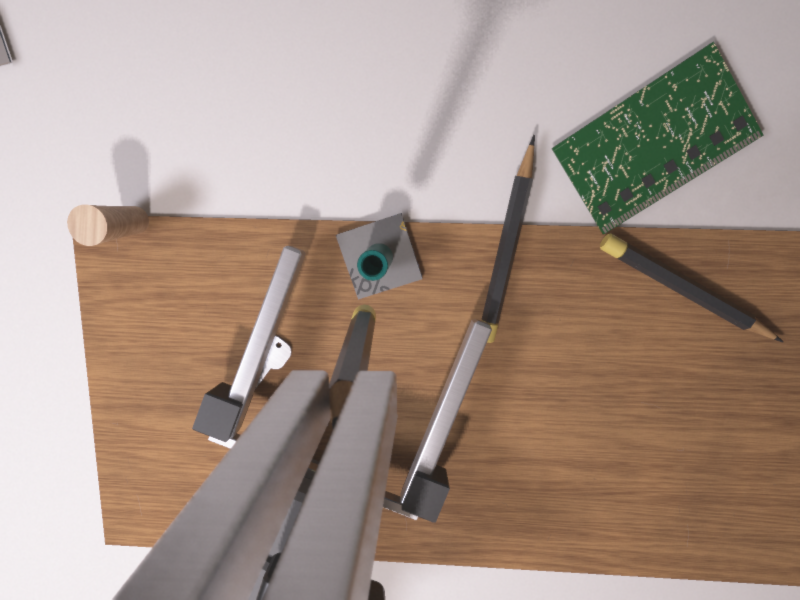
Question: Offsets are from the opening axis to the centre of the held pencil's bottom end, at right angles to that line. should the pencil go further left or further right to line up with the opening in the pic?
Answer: further left
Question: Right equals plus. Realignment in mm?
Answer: -1.1 mm
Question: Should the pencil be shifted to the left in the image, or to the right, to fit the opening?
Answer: It should be shifted to the left.
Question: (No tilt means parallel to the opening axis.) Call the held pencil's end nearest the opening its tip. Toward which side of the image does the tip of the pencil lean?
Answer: Left
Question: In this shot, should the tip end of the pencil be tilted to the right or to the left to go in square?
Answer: It should be tilted to the right.
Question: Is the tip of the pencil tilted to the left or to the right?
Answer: The tip is tilted to the left.
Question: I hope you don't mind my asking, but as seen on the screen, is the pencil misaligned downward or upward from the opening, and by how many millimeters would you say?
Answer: Downward, 17.2 mm
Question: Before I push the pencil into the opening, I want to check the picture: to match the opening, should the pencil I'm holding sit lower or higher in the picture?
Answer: higher
